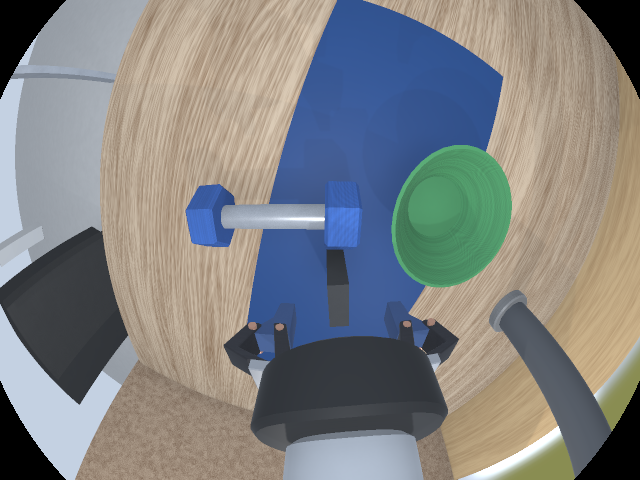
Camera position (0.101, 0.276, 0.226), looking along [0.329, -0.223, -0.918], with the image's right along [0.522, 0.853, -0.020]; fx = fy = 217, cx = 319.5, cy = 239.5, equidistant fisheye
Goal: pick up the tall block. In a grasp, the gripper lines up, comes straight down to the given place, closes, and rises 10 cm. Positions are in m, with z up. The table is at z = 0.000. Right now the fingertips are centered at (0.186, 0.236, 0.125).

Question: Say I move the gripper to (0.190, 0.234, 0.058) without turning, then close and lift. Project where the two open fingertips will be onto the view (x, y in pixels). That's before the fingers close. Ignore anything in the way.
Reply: (303, 265) and (367, 265)

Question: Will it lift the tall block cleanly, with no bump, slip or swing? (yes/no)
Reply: yes
